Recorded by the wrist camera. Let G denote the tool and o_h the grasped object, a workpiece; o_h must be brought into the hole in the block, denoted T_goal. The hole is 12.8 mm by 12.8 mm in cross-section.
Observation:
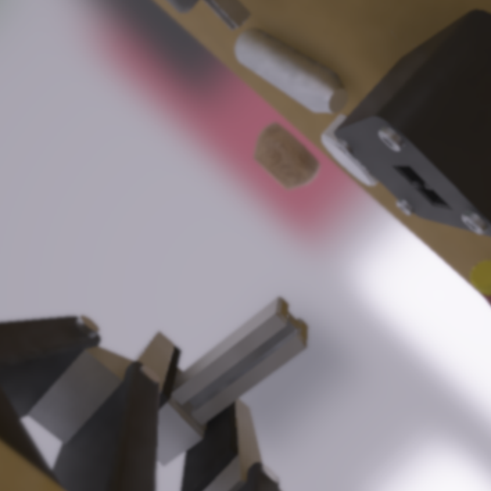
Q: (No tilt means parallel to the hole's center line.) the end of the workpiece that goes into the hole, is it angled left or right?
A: right
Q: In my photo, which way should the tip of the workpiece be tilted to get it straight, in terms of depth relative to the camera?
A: Away from the camera
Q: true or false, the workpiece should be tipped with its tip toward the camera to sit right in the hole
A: false
